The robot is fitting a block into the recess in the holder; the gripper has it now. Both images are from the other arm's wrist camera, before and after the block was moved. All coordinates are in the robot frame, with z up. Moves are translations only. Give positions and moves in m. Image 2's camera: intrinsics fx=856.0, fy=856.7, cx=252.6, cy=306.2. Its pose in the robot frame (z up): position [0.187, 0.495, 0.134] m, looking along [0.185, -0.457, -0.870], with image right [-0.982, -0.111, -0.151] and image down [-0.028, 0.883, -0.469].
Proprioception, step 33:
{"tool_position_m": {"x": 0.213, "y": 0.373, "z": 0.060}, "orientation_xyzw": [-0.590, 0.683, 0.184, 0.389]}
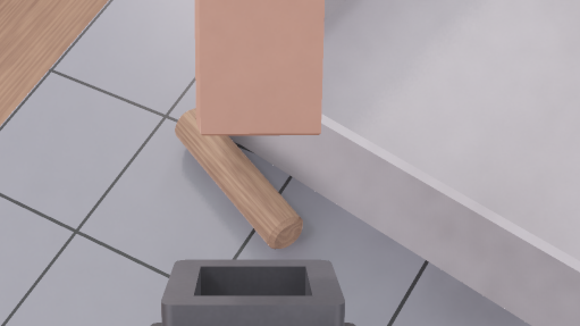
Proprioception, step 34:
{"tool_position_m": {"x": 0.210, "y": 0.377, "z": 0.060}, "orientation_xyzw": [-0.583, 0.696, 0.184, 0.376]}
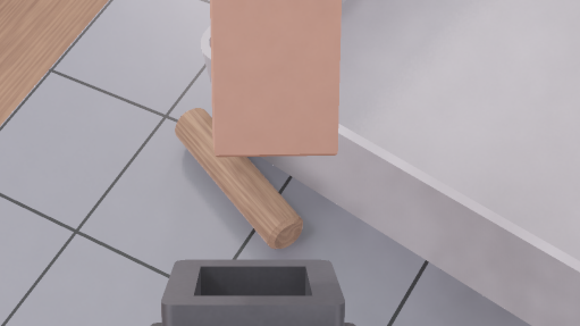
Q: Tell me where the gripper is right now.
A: {"x": 0.210, "y": 0.377, "z": 0.060}
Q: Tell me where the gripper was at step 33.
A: {"x": 0.213, "y": 0.373, "z": 0.060}
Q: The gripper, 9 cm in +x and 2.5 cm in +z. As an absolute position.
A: {"x": 0.300, "y": 0.377, "z": 0.085}
